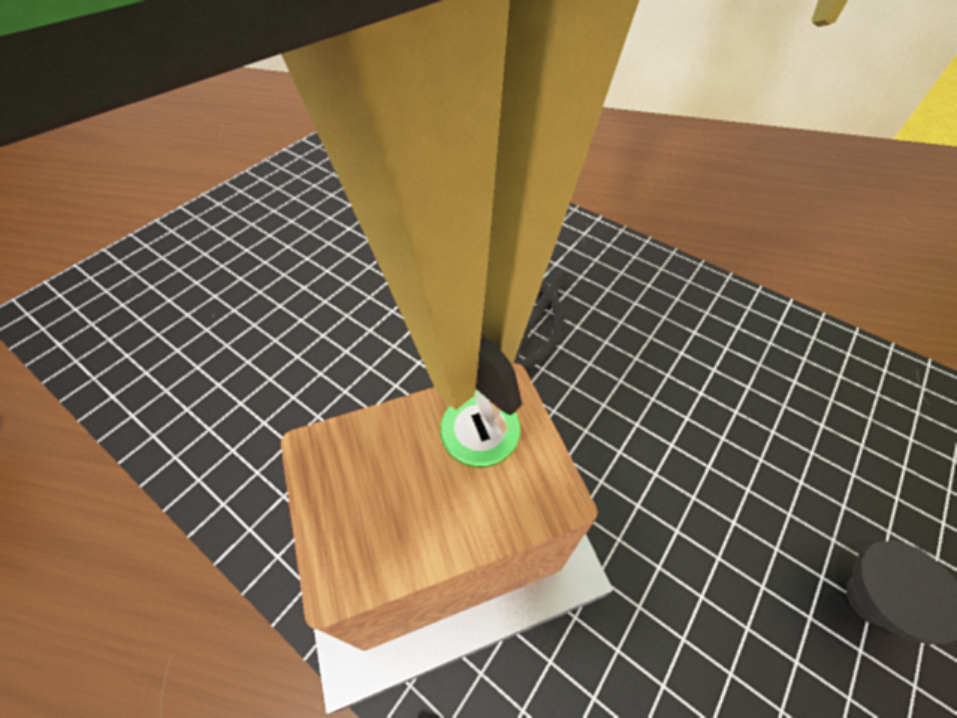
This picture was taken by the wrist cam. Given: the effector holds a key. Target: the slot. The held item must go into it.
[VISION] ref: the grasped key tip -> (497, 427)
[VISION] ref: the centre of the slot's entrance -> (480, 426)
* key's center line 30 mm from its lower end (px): (478, 376)
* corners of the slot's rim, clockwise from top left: (470, 415), (479, 412), (490, 439), (481, 442)
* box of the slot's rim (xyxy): [470, 412, 490, 442]
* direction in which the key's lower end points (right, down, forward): [0.17, 0.50, 0.85]
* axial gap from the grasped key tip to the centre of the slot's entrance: 2 mm
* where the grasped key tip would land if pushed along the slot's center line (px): (496, 432)
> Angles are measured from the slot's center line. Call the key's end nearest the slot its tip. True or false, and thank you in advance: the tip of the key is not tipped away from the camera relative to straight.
False
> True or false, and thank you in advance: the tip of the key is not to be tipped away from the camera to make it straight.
True
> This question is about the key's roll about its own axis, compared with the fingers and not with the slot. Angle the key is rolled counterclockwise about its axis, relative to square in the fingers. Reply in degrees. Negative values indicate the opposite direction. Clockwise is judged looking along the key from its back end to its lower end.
0
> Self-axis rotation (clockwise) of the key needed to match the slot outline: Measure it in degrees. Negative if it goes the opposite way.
+23
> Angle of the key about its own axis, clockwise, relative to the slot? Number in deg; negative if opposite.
-23
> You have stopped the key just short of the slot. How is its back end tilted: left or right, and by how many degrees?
Left, 10°
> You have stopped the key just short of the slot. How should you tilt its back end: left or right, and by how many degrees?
Right, 10°
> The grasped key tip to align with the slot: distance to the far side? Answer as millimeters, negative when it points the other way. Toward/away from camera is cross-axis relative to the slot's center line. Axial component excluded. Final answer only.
+1
